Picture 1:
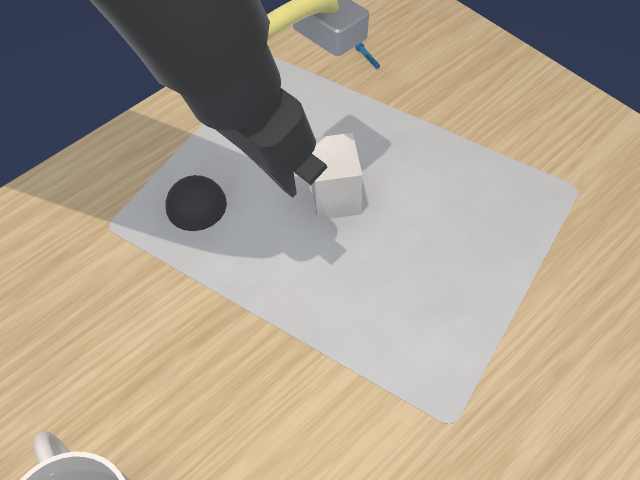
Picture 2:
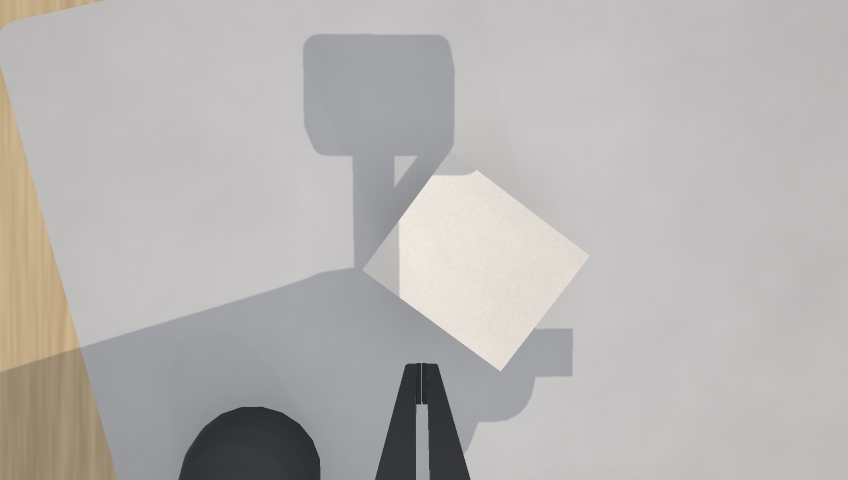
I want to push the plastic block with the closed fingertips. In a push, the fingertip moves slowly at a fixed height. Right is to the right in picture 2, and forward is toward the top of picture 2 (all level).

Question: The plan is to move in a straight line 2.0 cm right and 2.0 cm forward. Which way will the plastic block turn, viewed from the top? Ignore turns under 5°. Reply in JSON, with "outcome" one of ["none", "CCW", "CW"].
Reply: {"outcome": "CCW"}

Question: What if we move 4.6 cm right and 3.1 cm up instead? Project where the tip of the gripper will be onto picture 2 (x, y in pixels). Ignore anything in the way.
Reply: (590, 410)
